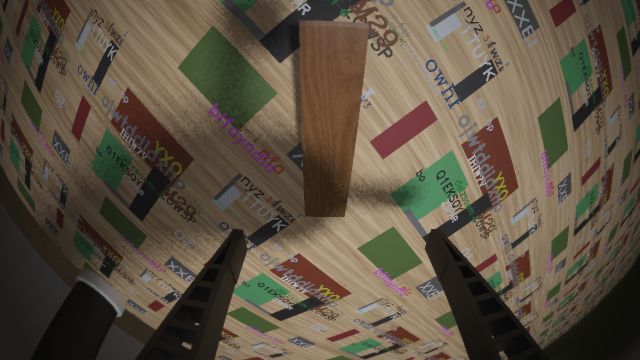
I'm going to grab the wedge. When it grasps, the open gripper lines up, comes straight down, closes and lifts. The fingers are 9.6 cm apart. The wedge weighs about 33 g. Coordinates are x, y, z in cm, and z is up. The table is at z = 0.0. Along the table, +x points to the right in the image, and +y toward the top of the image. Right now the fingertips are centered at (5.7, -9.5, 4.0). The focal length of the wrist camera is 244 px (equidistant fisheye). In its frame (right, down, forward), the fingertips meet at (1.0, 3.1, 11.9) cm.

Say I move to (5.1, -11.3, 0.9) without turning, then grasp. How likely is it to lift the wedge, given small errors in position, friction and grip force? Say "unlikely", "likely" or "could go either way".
unlikely
